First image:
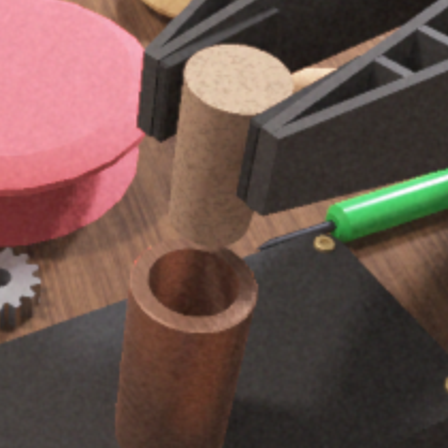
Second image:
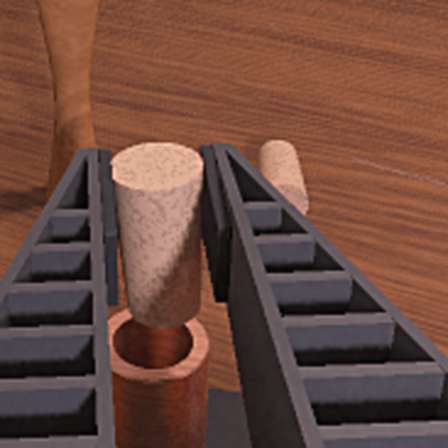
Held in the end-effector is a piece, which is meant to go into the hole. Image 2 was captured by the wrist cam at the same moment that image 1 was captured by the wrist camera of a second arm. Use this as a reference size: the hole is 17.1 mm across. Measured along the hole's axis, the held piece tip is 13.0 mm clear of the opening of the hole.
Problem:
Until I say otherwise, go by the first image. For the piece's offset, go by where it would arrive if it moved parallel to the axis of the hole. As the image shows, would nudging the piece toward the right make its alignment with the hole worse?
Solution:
Yes
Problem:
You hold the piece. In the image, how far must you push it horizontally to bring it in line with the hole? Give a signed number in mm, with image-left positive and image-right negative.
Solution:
+1 mm
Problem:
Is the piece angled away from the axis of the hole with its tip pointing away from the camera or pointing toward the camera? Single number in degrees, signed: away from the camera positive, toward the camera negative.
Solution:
3
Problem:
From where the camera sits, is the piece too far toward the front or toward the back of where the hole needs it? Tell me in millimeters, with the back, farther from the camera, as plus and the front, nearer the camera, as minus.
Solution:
+4 mm
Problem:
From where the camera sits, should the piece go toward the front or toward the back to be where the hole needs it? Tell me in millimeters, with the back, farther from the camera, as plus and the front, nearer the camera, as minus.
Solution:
-4 mm
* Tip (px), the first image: x=209, y=216
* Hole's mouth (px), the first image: x=193, y=281
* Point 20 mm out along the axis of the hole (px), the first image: x=206, y=203
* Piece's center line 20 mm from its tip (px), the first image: x=226, y=134
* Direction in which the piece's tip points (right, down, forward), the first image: [-0.05, 0.71, 0.70]
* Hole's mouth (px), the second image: x=152, y=340
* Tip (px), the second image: x=164, y=304
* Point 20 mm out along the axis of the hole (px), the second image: x=153, y=264
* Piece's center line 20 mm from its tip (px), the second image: x=159, y=220
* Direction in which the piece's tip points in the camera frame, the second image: [0.08, 0.86, 0.50]
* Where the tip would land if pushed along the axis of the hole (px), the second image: x=163, y=353
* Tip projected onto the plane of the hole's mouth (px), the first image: x=200, y=265
